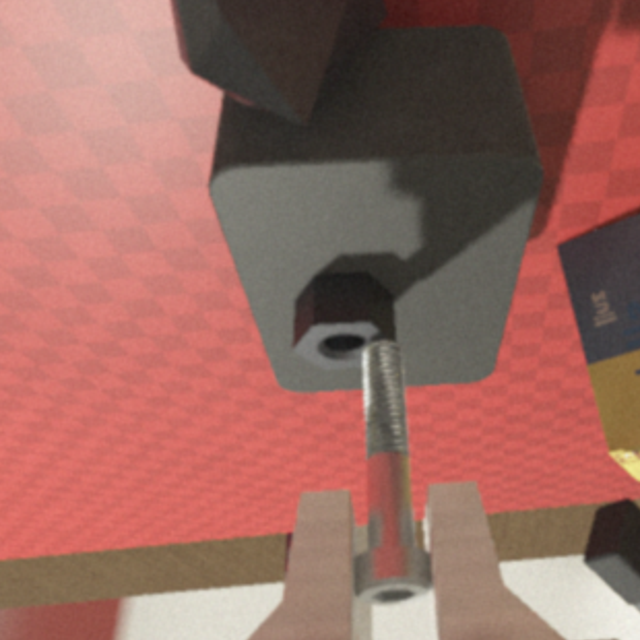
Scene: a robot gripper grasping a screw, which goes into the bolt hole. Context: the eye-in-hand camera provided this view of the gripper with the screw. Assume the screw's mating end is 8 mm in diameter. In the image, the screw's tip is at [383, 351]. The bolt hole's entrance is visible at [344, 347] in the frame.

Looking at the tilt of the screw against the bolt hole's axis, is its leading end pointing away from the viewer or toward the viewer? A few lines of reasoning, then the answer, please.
Leading end at [383, 351]
30 mm back along its center line: [389, 499]
If it were straight, that would be at [390, 506]
The difference has a component of 5.8 px toward the viewer
At about 1.69 px/mm, that's 5.8 / 1.69 = 3.4 mm
Its rear end leans asin(3.4 / 30) = 7° that way, so its leading end points away from the viewer
Final answer: away

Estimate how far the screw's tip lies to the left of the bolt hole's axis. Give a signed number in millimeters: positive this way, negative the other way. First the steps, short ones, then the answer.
Leading end at [383, 351], bolt hole at [344, 347]
Gap along the axis ≈ 1.8 mm
Pushed straight in, it lands at [382, 343]
Its miss has a component of 38.1 px to the right
Scale that way ≈ 4.97 px/mm
Offset = 38.1 / 4.97 = 7.7 mm
Final answer: -7.7

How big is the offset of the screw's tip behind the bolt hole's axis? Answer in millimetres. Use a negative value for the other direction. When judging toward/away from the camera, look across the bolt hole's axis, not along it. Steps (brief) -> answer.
Leading end at [383, 351], bolt hole at [344, 347]
Gap along the axis ≈ 1.8 mm
Pushed straight in, it lands at [382, 343]
Its miss has a component of 2.2 px toward the viewer
Scale that way ≈ 2.4 px/mm
Offset = 2.2 / 2.4 = 0.9 mm
Final answer: -0.9
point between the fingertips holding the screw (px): [389, 508]
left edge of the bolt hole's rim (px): [323, 348]
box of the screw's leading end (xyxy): [364, 340, 402, 362]
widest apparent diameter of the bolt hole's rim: 43 px
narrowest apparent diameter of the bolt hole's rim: 21 px
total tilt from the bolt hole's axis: 7 degrees
